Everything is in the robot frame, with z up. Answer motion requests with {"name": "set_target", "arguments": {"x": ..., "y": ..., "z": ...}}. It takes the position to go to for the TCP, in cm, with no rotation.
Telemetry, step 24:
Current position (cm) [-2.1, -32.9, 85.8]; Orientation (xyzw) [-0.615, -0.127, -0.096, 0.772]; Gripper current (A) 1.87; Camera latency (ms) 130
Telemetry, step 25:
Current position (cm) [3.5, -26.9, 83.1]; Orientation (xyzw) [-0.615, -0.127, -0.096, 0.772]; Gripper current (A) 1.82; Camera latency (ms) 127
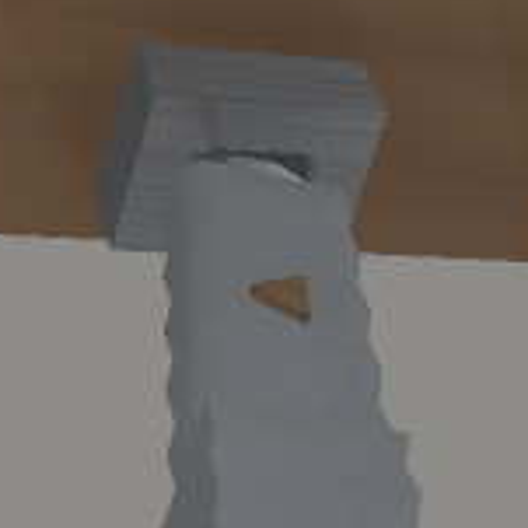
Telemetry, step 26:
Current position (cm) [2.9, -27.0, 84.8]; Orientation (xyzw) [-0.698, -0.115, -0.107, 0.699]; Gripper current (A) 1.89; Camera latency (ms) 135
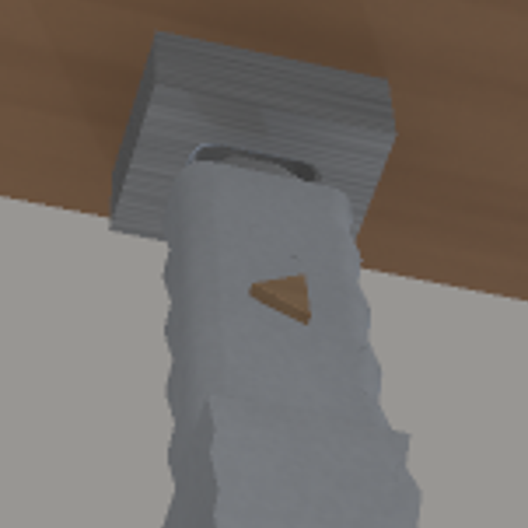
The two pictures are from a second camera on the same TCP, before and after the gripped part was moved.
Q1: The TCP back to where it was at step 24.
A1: {"name": "set_target", "arguments": {"x": -2.1, "y": -32.9, "z": 85.8}}
